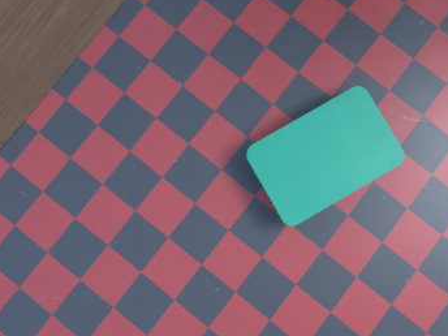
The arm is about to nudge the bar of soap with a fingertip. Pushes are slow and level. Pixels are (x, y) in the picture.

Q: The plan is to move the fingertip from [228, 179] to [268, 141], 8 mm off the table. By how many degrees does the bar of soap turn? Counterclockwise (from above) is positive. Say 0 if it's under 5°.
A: -25
